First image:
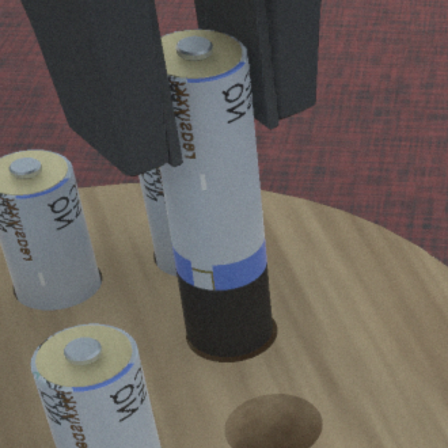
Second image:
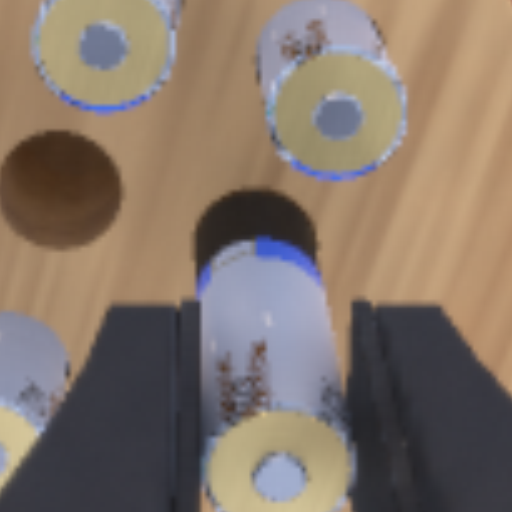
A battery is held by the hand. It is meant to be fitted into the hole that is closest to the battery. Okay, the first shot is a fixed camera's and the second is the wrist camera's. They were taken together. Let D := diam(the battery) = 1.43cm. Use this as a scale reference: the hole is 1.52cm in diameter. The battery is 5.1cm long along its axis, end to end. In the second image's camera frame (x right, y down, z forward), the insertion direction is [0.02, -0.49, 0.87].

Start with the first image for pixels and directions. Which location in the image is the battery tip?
(230, 330)

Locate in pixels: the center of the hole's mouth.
(232, 333)

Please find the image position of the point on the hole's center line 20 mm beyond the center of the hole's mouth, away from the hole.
(215, 233)

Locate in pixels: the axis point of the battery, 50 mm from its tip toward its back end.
(195, 52)

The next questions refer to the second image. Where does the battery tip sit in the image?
(254, 245)

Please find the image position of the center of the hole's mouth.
(255, 246)

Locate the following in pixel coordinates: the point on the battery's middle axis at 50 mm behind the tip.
(279, 472)

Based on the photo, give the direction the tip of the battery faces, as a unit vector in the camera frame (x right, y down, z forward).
[0.01, -0.52, 0.85]

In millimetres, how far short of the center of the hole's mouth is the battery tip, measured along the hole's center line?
0 mm

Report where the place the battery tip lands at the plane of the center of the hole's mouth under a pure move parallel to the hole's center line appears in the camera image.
(254, 244)

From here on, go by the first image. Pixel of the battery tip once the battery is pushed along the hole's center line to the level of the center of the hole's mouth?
(230, 332)

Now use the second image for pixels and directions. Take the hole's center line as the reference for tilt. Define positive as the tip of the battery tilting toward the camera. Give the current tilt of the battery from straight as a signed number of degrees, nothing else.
2

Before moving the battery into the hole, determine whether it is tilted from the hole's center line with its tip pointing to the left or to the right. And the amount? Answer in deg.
0 degrees

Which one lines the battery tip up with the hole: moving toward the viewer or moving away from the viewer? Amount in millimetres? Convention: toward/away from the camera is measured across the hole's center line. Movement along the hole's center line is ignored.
0 mm

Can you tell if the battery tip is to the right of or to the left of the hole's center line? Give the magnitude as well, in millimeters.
0 mm

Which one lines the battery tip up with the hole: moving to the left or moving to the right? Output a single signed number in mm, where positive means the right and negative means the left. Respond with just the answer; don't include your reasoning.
0
